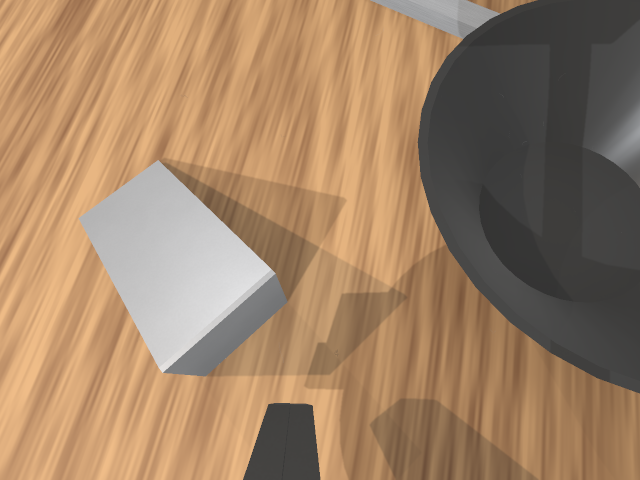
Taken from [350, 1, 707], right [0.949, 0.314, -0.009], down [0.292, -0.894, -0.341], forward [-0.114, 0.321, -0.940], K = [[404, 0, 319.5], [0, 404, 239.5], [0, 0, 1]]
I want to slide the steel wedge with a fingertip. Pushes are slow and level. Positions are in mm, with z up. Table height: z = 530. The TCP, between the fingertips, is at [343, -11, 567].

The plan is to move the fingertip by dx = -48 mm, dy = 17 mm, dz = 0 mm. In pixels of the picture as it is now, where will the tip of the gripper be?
[178, 315]

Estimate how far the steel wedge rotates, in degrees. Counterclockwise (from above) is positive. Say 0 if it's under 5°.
-12
